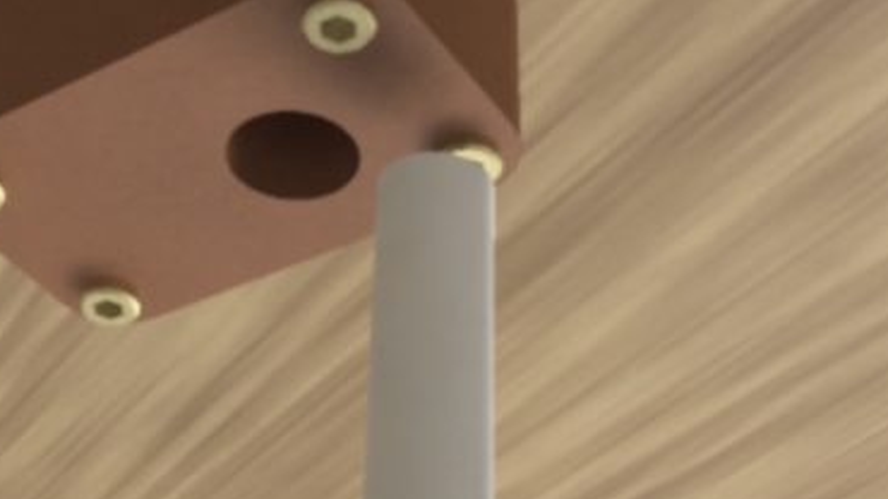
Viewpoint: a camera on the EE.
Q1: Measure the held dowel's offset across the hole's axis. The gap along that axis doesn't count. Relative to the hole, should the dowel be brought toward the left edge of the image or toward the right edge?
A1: It should be brought toward the left edge.

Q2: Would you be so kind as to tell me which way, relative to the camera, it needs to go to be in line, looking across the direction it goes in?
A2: Away from the camera

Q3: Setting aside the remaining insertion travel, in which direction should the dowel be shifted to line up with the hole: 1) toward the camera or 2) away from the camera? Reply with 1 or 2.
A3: 2

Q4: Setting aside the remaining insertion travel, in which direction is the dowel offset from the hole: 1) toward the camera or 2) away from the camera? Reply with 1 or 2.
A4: 1

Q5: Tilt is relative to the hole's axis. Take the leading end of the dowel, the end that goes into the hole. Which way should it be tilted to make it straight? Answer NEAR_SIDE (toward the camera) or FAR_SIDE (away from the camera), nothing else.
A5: FAR_SIDE

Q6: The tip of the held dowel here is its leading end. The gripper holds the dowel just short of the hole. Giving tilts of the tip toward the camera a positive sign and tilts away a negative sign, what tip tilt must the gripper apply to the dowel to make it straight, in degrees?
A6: -5°

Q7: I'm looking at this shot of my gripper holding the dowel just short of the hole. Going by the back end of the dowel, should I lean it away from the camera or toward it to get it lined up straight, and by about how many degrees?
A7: Toward the camera, 5°
